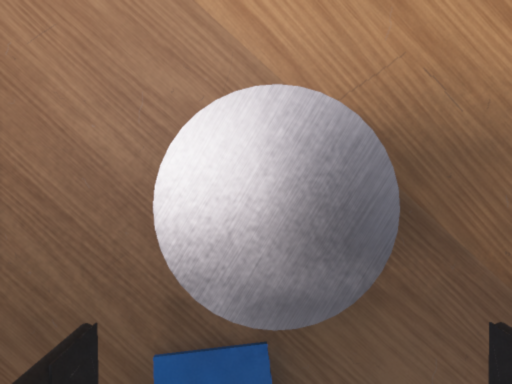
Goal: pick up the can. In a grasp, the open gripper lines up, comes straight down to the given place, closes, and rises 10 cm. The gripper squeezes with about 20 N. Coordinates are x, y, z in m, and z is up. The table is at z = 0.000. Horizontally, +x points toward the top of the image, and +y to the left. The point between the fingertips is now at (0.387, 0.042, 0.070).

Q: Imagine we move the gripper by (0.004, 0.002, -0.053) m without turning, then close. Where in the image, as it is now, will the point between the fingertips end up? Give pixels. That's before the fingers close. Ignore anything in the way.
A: (280, 293)

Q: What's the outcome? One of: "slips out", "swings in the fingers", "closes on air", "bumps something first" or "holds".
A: slips out

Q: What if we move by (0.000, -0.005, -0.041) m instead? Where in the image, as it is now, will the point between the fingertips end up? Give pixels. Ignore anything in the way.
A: (299, 314)
